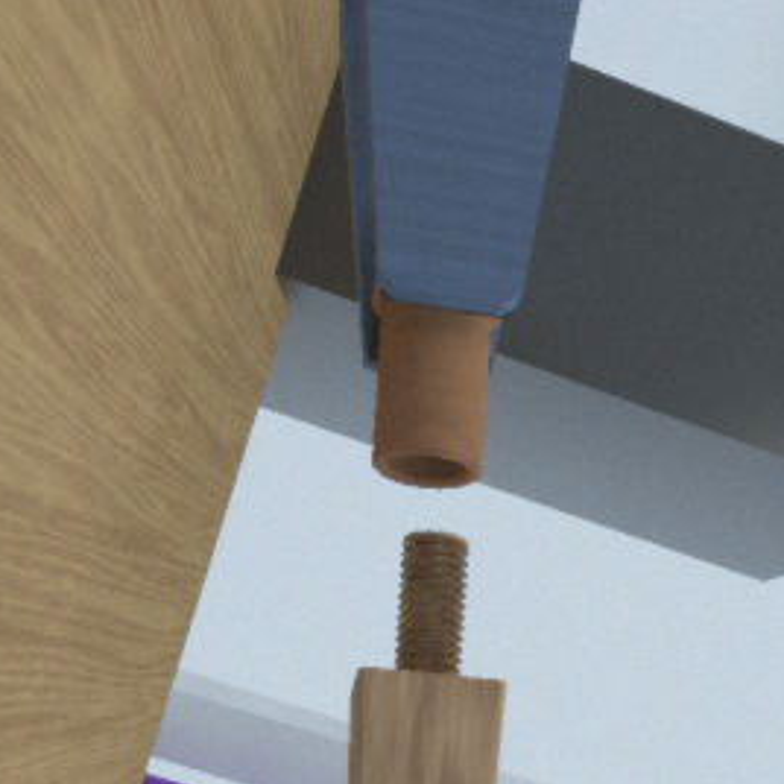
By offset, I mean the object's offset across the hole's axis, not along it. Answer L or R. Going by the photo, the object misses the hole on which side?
R
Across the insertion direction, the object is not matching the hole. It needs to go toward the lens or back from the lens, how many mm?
Toward the lens, 8 mm.
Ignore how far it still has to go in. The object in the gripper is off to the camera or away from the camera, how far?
Away from the camera, 8 mm.
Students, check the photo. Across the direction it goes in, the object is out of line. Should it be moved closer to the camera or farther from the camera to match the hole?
Closer
